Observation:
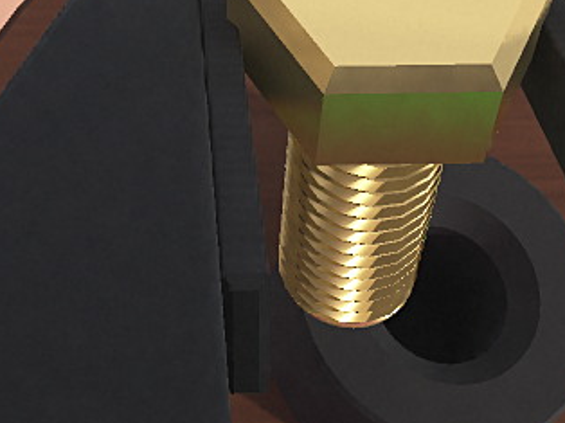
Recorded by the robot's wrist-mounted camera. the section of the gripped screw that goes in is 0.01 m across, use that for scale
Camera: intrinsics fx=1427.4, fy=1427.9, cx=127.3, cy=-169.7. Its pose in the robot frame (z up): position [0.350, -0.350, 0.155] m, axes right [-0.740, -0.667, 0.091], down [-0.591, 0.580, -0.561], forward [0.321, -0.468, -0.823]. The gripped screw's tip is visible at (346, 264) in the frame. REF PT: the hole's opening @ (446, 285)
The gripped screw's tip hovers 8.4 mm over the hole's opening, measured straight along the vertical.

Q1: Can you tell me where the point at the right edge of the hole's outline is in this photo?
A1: (514, 287)
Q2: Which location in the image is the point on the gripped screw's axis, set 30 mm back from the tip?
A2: (387, 13)
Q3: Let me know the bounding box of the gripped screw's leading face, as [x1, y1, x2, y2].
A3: [279, 204, 414, 329]
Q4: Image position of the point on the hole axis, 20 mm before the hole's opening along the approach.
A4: (530, 194)
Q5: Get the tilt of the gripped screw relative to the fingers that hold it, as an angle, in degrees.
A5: 63 degrees
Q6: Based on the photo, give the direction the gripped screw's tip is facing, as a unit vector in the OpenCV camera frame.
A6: [0.03, 0.69, 0.72]
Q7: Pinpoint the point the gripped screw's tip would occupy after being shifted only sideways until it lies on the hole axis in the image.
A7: (478, 251)
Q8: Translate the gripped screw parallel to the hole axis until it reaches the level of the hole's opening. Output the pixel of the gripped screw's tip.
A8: (322, 298)
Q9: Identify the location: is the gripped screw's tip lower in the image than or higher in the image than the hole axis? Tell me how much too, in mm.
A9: Lower, 1 mm
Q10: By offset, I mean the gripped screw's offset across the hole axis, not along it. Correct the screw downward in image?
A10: No
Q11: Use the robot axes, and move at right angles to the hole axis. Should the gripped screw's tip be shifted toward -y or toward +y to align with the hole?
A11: -y
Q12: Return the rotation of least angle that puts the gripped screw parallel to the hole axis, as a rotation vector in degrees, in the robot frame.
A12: [-2, -12, 0]
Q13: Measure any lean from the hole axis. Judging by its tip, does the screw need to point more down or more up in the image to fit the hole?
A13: up
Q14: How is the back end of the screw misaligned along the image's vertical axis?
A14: Tilted up
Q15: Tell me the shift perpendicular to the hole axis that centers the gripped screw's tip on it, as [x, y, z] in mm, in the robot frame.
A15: [-6.4, -7.5, 0.0]
